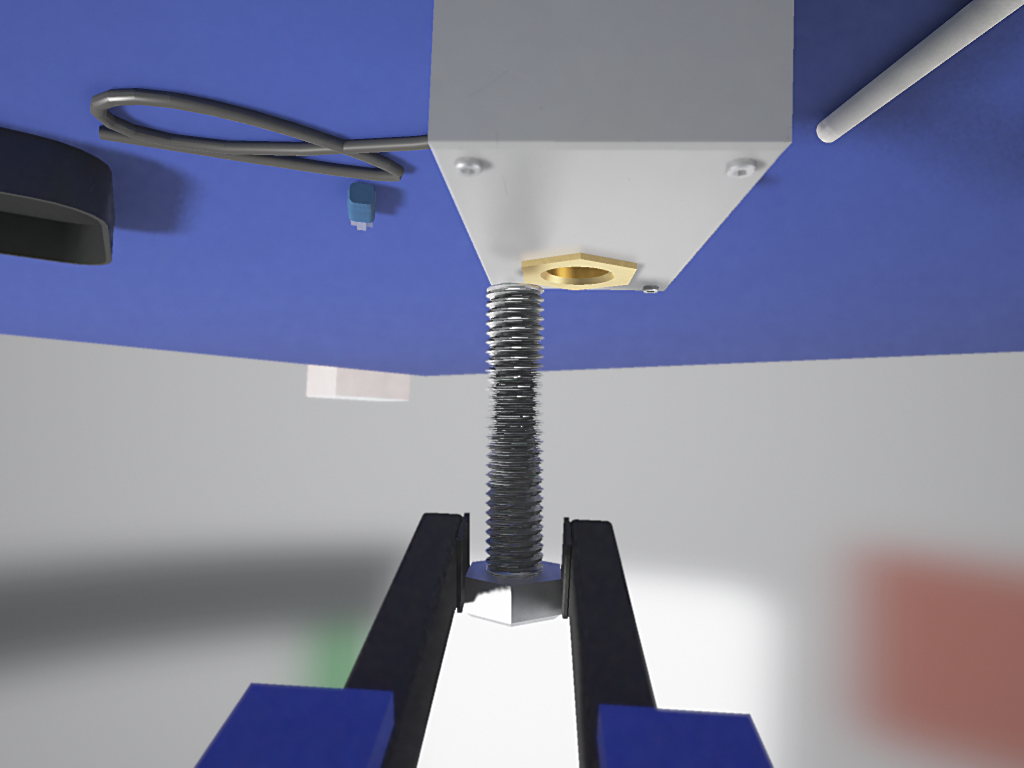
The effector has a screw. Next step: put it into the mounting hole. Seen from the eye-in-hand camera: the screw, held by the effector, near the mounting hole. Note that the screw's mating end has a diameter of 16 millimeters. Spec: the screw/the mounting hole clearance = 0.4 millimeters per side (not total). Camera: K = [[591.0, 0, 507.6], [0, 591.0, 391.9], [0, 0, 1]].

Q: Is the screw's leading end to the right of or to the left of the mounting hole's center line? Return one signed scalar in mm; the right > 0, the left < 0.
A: -16.7

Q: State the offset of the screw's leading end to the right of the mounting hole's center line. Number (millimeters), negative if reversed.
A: -16.7

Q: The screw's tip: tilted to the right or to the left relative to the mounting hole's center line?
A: Left

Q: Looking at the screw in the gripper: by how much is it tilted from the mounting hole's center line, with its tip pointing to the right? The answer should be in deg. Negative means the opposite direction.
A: -2

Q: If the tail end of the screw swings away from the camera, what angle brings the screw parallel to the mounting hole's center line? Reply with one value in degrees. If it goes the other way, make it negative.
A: -2
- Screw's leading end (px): [515, 288]
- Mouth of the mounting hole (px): [577, 276]
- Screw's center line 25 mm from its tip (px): [514, 380]
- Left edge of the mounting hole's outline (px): [545, 275]
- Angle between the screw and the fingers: 75°
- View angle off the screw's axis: 79°
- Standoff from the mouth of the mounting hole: 3.6 mm
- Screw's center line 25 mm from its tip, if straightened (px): [511, 380]
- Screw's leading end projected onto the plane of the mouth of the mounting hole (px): [515, 275]
